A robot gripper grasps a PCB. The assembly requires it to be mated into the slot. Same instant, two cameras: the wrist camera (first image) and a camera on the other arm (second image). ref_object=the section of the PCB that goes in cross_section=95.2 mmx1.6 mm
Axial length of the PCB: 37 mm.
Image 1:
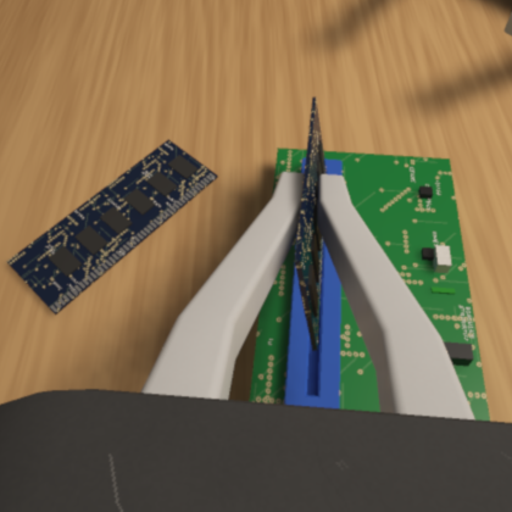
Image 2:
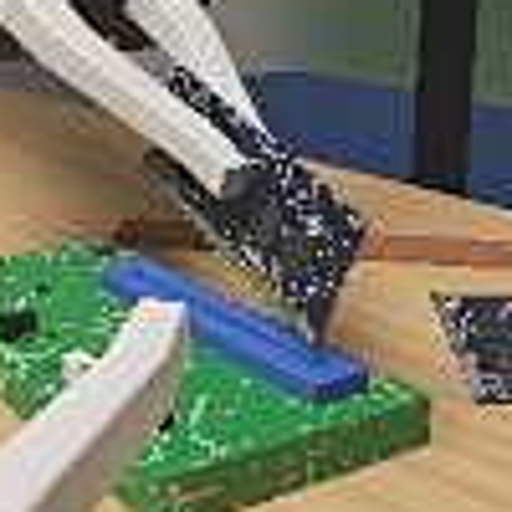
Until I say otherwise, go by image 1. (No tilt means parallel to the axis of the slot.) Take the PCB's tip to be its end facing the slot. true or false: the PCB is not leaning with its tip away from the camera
true
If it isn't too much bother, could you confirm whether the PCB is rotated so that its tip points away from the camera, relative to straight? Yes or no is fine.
No
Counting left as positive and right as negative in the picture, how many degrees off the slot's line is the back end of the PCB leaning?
11.7°
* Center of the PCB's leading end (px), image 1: [320, 243]
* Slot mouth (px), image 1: [317, 266]
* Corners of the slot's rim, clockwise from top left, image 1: [317, 171], [325, 171], [318, 394], [306, 393]
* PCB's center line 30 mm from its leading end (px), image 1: [310, 177]
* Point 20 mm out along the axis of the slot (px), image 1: [320, 241]
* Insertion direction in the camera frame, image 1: [0.00, 0.65, 0.76]
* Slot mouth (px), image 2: [219, 312]
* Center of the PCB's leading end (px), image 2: [219, 249]
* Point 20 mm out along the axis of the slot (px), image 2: [220, 246]
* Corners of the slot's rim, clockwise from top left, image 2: [130, 270], [140, 268], [330, 364], [319, 367]
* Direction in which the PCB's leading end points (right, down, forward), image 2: [-0.36, 0.85, 0.38]
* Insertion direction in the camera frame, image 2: [-0.04, 0.96, 0.29]
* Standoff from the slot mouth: 19.0 mm
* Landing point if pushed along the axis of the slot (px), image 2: [218, 312]
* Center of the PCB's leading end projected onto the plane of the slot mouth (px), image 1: [318, 267]
